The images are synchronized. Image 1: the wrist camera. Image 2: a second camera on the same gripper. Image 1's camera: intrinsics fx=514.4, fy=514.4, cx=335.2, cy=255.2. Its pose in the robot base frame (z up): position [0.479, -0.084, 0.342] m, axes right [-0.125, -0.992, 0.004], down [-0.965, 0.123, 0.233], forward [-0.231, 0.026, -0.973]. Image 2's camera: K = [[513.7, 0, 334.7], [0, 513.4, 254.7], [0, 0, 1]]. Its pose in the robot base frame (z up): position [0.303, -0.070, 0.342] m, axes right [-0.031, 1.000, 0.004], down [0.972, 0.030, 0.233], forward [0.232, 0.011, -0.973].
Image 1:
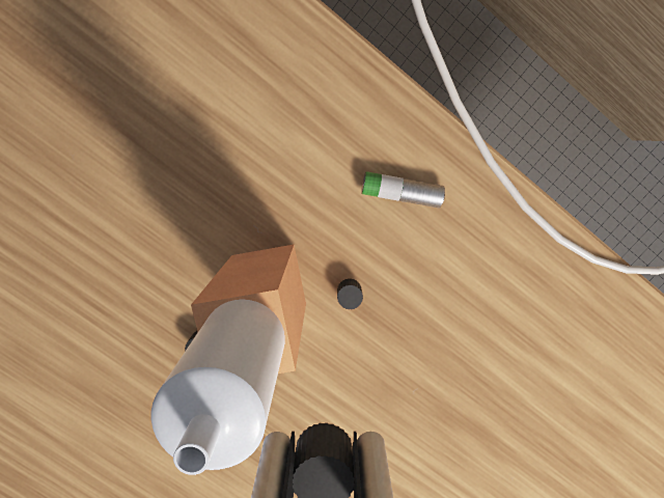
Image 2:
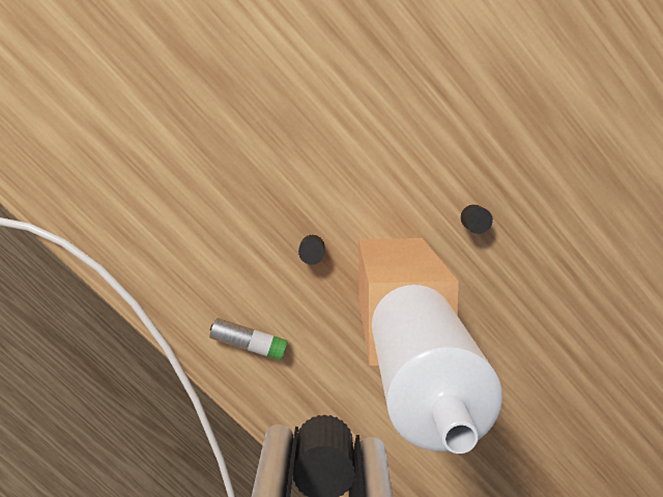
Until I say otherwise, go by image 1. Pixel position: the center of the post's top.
[190, 459]
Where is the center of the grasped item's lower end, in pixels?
[324, 447]
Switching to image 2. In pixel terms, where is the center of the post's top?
[460, 438]
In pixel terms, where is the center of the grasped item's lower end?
[324, 440]
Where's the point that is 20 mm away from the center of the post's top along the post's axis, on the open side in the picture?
[478, 483]
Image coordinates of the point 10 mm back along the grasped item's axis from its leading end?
[323, 461]
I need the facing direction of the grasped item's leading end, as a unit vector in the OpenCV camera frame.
[-0.01, -0.22, 0.97]
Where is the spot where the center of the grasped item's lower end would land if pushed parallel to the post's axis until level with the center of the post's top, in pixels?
[324, 435]
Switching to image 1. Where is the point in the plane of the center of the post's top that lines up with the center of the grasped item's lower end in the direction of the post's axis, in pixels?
[324, 443]
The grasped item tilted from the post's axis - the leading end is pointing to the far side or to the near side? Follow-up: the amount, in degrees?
1° to the near side
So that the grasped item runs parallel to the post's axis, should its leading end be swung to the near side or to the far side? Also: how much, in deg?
1° to the far side
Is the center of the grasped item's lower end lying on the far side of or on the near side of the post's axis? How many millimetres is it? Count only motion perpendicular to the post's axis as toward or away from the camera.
15 mm to the near side
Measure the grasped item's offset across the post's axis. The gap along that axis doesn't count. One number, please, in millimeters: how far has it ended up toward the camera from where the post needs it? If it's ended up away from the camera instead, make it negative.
+15 mm
